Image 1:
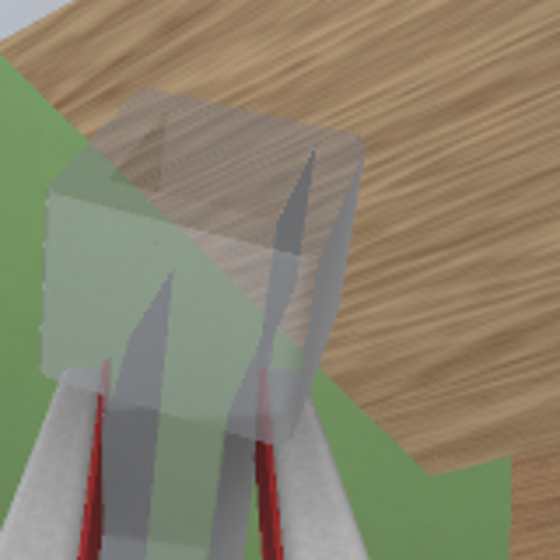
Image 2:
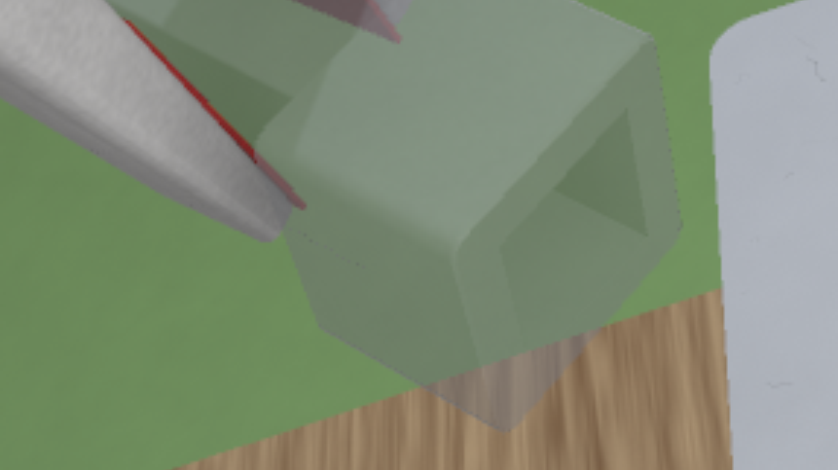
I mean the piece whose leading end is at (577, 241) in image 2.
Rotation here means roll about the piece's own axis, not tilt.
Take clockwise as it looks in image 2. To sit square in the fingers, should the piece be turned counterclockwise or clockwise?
Counterclockwise
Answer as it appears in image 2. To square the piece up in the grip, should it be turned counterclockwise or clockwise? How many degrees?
Counterclockwise, 18.1°
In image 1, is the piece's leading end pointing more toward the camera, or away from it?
Toward
